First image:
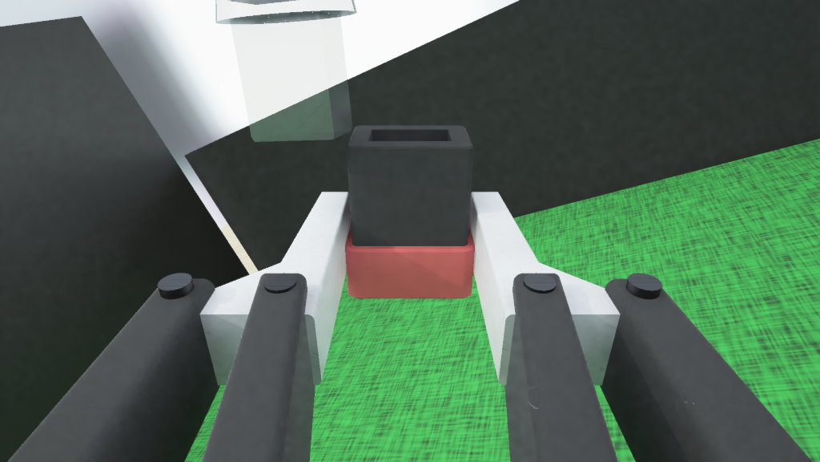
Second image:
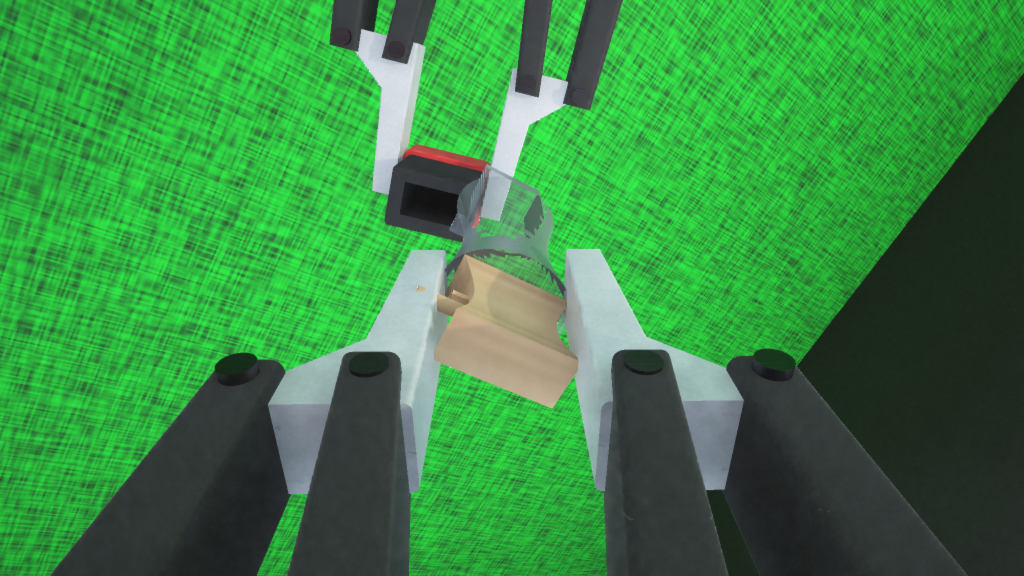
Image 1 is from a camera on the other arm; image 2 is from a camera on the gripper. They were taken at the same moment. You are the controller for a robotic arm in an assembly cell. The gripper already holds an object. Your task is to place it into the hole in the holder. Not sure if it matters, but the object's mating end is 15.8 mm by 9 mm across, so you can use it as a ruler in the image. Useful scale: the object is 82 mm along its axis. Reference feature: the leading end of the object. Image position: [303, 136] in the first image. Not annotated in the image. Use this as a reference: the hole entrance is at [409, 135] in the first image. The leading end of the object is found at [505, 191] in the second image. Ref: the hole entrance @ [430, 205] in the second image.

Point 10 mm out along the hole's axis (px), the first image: [409, 83]
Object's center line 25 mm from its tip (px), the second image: [505, 223]
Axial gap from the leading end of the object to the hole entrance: 2.1 mm
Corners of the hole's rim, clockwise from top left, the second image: [404, 181], [462, 195], [455, 227], [399, 214]
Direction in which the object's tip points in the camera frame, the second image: [-0.01, -0.45, 0.89]

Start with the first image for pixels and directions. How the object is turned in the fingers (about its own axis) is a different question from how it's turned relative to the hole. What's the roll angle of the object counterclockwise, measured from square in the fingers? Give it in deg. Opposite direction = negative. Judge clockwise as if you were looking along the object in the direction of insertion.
-27.1

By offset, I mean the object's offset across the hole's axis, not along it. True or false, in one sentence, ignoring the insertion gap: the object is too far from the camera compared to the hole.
False, it is not too far from the camera.

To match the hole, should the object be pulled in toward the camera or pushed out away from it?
Pushed out

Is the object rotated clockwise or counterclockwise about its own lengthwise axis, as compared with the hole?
Clockwise

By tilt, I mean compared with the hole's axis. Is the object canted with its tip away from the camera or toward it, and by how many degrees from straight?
Tip toward the camera, 5.7°
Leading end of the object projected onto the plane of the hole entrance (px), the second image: [505, 189]
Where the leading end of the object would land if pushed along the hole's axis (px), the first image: [305, 147]
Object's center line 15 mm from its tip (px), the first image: [291, 48]
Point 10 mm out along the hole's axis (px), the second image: [424, 213]

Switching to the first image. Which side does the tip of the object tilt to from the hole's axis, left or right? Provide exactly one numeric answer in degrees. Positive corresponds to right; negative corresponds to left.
3.3

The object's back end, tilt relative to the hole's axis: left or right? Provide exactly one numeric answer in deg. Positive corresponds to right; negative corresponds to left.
-3.3
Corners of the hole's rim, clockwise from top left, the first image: [371, 129], [448, 129], [451, 141], [368, 141]
